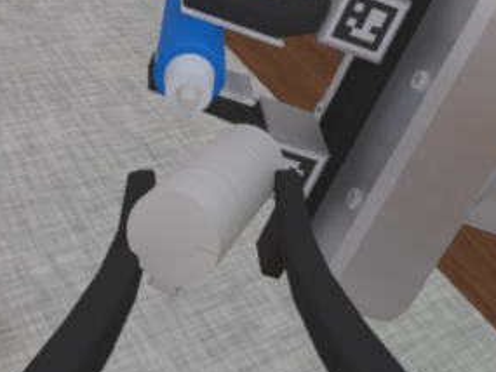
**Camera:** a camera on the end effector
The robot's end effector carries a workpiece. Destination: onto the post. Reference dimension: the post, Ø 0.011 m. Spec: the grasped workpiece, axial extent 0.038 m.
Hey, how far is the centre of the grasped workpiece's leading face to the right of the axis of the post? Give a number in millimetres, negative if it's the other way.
11.8

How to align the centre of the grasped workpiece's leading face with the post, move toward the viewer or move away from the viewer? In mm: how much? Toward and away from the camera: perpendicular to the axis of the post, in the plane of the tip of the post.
toward, 10.0 mm

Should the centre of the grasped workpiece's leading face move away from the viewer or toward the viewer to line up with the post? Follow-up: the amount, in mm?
toward, 10.0 mm

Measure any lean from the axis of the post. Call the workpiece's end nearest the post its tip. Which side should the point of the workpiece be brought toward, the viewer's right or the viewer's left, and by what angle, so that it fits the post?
The viewer's left, 20°

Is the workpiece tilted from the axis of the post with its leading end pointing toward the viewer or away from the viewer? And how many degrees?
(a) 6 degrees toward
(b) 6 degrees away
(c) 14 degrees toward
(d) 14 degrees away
d

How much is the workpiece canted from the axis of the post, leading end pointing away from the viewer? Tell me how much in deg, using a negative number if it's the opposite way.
14

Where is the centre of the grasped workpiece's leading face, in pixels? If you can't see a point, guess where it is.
(246, 161)

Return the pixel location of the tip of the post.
(187, 105)

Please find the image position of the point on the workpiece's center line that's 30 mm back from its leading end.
(190, 219)

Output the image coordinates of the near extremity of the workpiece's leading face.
(249, 124)

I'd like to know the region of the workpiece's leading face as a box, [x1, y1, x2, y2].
[210, 124, 284, 199]

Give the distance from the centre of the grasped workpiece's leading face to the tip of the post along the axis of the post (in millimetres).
5.1 mm

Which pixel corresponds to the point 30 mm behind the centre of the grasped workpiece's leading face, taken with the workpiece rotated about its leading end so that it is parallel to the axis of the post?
(253, 263)

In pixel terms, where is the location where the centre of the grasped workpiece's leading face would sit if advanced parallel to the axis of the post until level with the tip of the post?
(245, 148)

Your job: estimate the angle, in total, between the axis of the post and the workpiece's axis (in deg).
24 degrees
